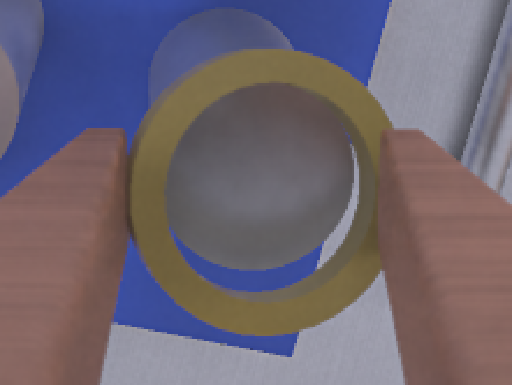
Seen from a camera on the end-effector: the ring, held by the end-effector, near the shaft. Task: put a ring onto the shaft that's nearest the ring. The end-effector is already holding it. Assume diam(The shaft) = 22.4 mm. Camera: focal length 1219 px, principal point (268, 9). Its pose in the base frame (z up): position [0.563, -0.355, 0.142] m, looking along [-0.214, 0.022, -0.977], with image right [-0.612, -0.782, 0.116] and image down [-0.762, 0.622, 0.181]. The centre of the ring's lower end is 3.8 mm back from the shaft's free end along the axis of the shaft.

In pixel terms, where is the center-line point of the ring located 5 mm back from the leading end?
(272, 191)
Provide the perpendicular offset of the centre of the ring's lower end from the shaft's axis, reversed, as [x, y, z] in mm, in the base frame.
[-0.1, 0.1, 0.0]
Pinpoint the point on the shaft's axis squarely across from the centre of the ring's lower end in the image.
(259, 186)
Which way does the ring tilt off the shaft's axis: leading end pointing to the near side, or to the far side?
Far side
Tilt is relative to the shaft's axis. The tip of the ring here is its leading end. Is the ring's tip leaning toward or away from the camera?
It's leaning away from the camera.
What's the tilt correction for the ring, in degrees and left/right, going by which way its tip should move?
12° right
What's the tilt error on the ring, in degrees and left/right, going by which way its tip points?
12° left
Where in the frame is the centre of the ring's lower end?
(260, 186)
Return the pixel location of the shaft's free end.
(256, 175)
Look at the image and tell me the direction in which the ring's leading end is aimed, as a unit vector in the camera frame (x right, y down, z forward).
[-0.27, 0.02, 0.96]
